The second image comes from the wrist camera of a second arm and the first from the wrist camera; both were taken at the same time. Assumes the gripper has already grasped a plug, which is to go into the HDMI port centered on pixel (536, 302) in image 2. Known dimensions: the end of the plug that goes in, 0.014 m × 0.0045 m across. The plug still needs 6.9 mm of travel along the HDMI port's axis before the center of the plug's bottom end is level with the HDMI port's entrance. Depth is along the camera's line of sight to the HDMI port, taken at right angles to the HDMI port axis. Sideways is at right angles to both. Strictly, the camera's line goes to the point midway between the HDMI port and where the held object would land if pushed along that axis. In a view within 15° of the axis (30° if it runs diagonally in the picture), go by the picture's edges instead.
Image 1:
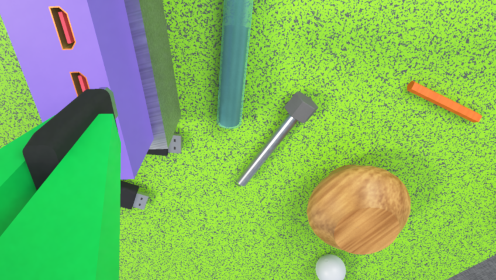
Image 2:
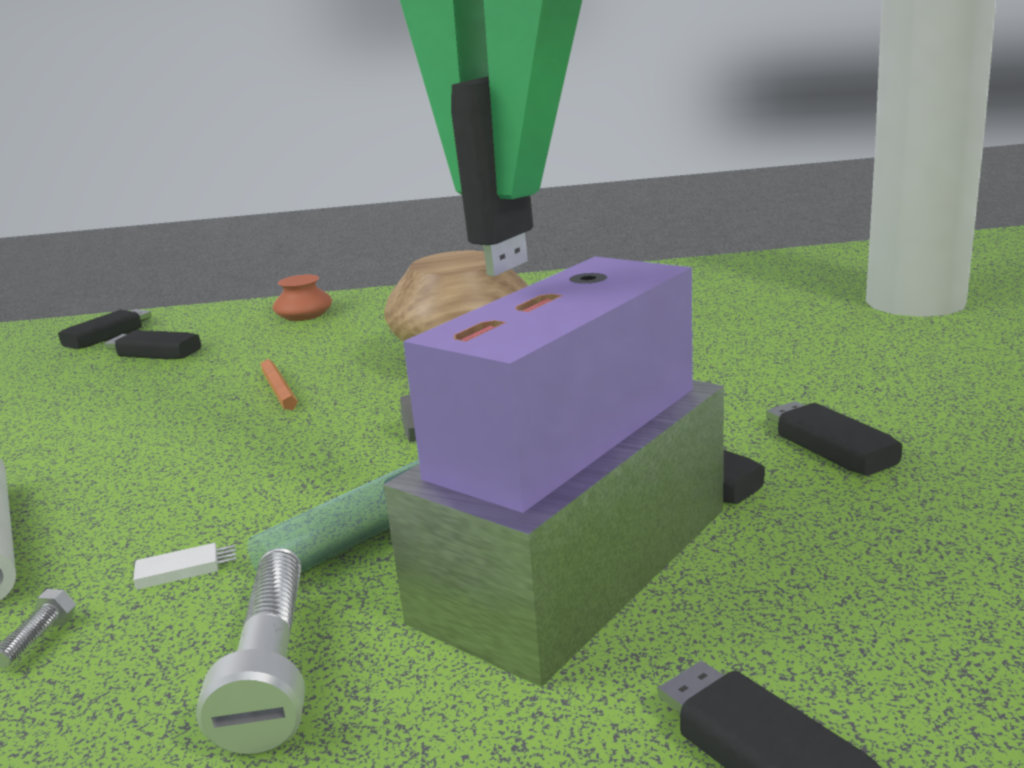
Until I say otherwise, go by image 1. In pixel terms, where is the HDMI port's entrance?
(82, 90)

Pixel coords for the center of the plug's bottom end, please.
(110, 103)

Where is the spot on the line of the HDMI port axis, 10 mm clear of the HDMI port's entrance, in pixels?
(71, 100)

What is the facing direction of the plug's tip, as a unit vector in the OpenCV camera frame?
[0.00, -0.47, 0.88]

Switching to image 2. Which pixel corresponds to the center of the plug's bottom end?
(505, 268)

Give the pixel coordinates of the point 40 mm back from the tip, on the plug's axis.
(487, 115)

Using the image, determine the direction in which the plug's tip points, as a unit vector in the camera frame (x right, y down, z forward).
[0.11, 0.91, 0.40]

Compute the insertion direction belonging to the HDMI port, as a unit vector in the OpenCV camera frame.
[0.08, 0.92, 0.38]

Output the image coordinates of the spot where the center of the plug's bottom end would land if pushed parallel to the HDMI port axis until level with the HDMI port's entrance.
(507, 292)

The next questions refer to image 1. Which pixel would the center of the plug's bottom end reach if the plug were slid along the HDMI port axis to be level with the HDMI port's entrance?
(116, 96)

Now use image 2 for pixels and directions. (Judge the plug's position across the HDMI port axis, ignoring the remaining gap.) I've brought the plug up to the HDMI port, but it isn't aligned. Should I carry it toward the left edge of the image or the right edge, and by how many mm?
The right edge, 8 mm

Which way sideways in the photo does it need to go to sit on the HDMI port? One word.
right

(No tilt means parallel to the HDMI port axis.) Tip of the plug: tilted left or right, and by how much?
Right by 2°

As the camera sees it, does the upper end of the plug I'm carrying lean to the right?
No

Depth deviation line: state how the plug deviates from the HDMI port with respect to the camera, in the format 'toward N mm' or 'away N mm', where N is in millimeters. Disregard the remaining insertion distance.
away 11 mm

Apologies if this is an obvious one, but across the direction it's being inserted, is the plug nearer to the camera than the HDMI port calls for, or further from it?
further

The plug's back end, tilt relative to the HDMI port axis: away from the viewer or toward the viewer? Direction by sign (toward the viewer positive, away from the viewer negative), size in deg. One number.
+1

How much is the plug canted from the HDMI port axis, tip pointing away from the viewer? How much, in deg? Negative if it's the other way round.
+1

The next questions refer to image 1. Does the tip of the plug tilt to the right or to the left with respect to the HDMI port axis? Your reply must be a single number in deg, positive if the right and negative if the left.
+1
